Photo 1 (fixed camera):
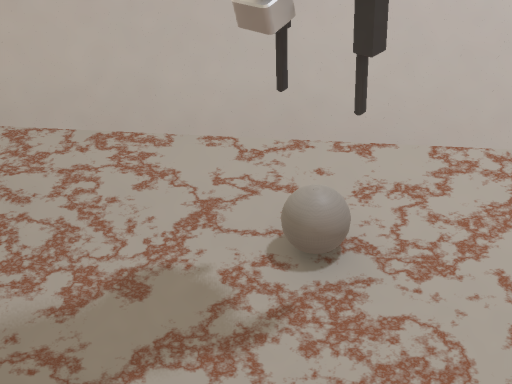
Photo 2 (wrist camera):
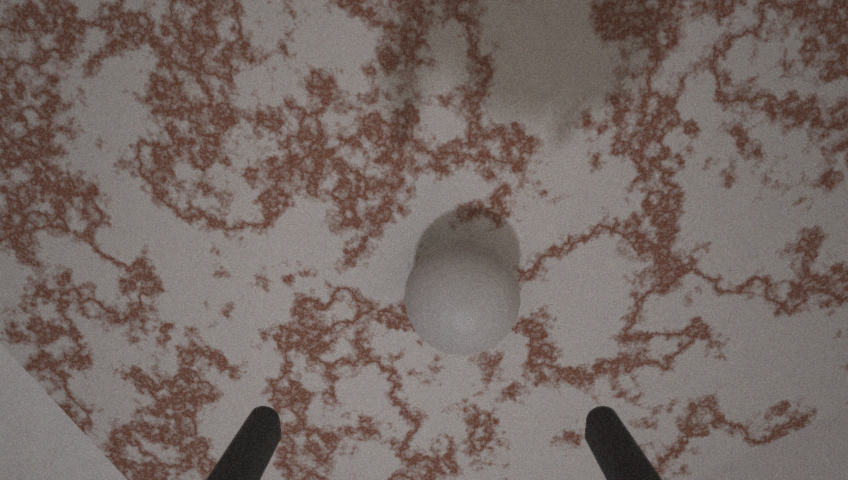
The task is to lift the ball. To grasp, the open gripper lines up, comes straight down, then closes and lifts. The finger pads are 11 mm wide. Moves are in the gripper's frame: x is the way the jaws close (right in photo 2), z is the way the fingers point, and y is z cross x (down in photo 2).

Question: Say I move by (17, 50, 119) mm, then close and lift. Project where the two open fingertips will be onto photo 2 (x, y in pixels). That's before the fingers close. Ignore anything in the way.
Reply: (397, 355) and (525, 355)

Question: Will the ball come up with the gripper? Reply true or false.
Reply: false

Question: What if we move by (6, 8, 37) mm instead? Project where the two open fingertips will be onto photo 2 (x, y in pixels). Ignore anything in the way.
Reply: (344, 367) and (558, 367)

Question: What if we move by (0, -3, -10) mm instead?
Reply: (264, 443) and (602, 444)

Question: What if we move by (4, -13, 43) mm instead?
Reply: (336, 302) and (548, 301)
